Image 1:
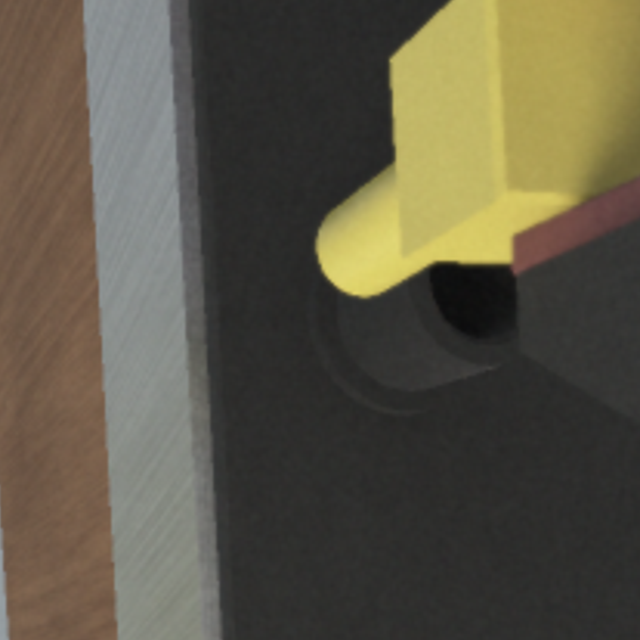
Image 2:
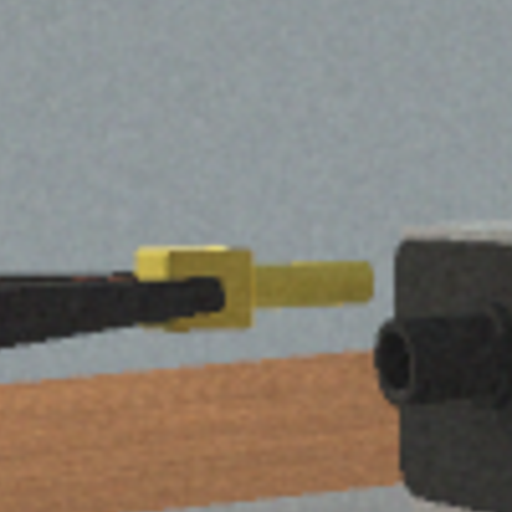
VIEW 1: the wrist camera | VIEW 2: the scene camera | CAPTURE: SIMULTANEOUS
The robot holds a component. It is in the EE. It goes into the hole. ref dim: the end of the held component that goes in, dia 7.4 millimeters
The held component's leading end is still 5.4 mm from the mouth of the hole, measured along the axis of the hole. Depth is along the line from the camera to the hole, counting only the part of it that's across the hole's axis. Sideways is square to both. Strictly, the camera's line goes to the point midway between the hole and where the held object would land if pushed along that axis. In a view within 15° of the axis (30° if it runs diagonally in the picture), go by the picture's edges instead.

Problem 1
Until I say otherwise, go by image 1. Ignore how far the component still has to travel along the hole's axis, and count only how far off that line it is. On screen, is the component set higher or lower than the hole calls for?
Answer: higher
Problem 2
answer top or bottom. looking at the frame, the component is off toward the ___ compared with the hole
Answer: top
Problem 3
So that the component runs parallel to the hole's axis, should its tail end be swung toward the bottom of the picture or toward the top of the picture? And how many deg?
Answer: 2° down
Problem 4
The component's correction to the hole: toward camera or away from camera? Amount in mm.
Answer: Away from camera, 12.1 mm.
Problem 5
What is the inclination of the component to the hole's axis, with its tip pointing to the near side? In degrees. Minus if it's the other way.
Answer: -1
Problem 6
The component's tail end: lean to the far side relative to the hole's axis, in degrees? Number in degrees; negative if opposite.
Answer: -1
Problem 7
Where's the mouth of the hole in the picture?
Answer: (486, 279)
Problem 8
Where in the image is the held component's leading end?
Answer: (361, 249)
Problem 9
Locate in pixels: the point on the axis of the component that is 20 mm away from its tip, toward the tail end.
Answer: (463, 179)
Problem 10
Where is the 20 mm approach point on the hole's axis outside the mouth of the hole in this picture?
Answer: (607, 226)
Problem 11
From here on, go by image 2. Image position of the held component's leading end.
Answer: (364, 282)
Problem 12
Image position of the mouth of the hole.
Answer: (394, 363)
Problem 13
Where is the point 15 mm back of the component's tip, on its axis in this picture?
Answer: (282, 285)
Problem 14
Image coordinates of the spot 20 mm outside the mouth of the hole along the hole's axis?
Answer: (285, 372)
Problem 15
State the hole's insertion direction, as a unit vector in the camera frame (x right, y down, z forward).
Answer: [0.92, -0.11, 0.37]
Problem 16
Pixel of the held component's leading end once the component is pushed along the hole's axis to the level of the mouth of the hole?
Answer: (393, 280)
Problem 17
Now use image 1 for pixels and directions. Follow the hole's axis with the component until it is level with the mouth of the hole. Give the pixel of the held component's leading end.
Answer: (336, 263)
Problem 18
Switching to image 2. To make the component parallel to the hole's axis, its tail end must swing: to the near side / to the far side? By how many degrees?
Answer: 1° to the far side
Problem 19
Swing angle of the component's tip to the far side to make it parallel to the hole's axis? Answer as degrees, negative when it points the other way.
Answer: -1
